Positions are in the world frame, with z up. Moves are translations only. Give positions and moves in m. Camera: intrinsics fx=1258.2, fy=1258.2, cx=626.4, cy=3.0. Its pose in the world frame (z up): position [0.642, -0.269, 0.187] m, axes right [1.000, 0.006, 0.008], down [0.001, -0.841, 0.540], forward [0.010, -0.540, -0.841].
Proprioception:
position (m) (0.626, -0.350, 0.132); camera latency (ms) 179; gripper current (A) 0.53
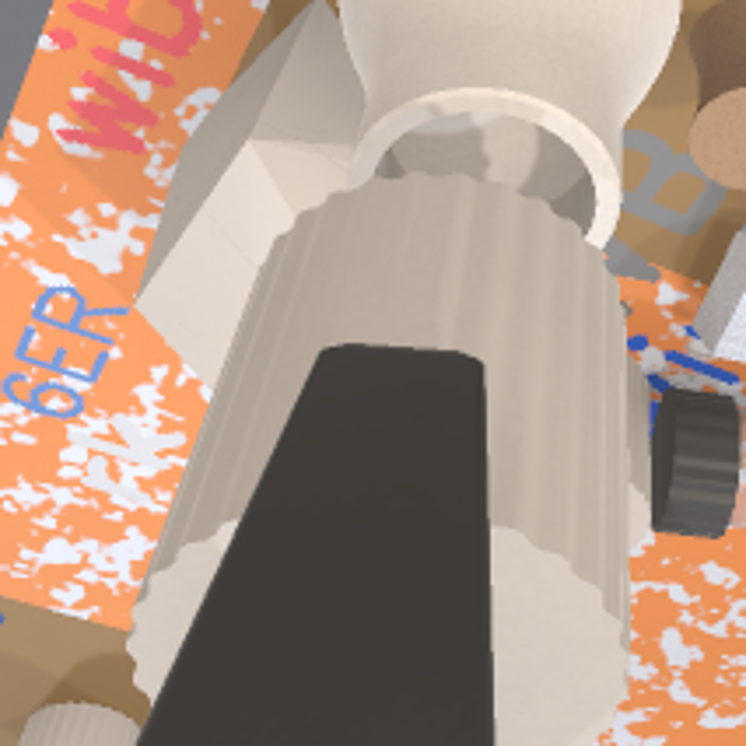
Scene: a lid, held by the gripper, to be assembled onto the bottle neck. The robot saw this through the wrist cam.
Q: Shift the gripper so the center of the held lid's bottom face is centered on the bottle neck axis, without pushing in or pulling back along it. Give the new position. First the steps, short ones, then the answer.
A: Now at (0.626, -0.350, 0.132)
Move by (0.003, 0.003, 0.000)
x: 0.626 + 0.003 = 0.629
y: -0.350 + 0.003 = -0.347
z: 0.132 + 0.000 = 0.132
=> (0.629, -0.347, 0.132)
